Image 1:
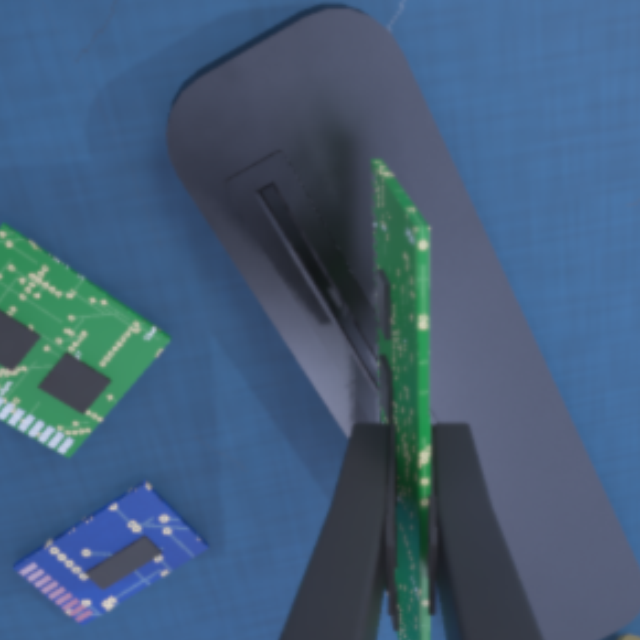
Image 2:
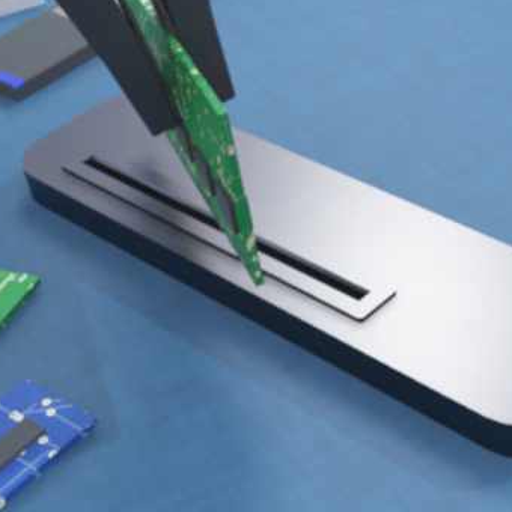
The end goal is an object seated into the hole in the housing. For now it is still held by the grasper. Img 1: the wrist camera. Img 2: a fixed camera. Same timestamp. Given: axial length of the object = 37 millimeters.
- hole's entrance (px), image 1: [382, 385]
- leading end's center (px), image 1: [383, 399]
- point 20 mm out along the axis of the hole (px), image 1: [403, 441]
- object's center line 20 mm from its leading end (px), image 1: [403, 458]
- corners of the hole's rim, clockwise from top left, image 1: [262, 199], [275, 192], [474, 528], [463, 533]
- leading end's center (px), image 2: [195, 179]
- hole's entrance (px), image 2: [214, 221]
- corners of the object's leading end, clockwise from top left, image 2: [143, 99], [150, 97], [261, 279], [253, 282]
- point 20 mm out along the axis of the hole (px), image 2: [197, 141]
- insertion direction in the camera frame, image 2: [0.10, 0.80, 0.59]
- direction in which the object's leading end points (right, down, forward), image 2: [0.13, 0.81, 0.57]
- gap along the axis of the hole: 9.7 mm
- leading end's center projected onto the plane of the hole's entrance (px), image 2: [203, 217]
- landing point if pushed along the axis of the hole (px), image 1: [373, 374]
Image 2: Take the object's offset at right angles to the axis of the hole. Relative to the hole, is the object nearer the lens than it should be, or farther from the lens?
Farther
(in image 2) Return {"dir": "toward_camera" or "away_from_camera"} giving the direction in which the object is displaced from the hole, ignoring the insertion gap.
{"dir": "away_from_camera"}
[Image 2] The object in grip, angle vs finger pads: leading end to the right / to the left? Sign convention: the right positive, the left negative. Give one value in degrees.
-10.6
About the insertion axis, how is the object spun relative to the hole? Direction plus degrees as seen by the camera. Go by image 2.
CW 25.7°
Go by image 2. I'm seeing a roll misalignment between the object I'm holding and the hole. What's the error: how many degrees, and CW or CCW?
25.7° CW
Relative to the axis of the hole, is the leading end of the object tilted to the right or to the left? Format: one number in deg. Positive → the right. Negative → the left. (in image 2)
1.3
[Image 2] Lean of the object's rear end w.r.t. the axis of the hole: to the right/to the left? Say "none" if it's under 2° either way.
none
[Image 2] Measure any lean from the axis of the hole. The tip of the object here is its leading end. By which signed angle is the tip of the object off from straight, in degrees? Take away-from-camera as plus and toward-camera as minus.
-1.7°
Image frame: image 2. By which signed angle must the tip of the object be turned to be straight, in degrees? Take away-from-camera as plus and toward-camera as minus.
+1.7°
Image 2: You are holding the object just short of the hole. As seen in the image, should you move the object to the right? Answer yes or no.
Yes
